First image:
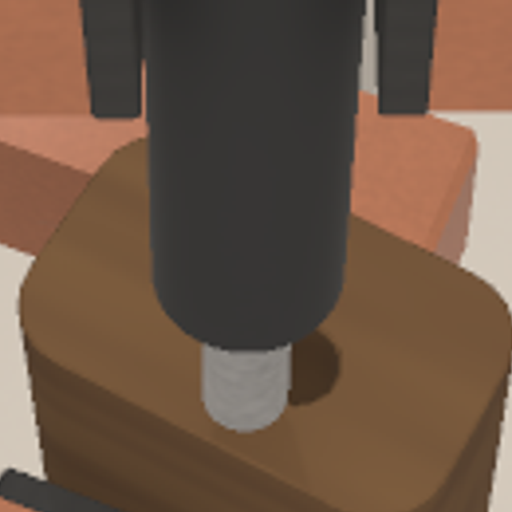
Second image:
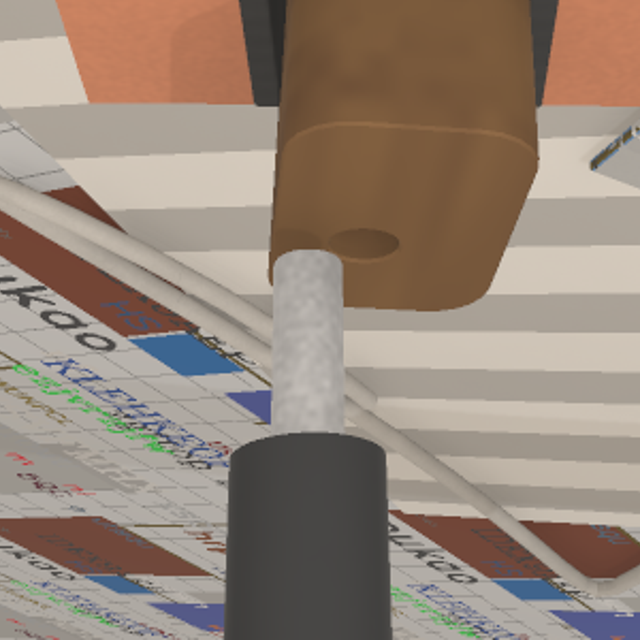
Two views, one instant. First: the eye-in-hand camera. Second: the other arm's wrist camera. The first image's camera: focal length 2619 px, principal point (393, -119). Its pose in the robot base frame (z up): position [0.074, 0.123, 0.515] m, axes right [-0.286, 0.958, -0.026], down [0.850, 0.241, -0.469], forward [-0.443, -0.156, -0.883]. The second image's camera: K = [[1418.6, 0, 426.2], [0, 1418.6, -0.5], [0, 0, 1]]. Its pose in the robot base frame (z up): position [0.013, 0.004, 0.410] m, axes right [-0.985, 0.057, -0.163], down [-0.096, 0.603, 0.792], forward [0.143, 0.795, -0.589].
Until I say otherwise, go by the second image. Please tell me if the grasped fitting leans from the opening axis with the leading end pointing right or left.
Left

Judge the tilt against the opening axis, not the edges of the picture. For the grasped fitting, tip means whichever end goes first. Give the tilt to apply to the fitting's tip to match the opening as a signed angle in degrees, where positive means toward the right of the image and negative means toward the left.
+2°

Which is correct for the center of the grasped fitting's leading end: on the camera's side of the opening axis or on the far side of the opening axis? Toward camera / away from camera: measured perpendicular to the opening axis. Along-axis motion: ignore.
Camera's side

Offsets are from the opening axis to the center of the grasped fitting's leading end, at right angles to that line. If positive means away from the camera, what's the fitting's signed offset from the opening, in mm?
-1.4 mm
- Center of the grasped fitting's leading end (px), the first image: (245, 394)
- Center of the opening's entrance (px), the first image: (295, 362)
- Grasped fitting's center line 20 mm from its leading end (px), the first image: (249, 211)
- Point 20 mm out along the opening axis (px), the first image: (298, 194)
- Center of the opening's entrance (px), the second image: (363, 246)
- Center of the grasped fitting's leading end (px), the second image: (308, 263)
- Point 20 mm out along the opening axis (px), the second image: (357, 518)
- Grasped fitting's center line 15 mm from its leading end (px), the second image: (308, 469)
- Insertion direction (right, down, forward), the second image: [-0.01, -0.81, 0.59]
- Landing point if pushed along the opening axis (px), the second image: (309, 236)
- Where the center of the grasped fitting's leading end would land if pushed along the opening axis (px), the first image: (245, 410)

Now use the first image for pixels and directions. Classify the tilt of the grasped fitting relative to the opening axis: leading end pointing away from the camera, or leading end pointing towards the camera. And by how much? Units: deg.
2° towards

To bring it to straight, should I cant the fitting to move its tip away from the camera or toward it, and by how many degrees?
Tip away from the camera, 2°
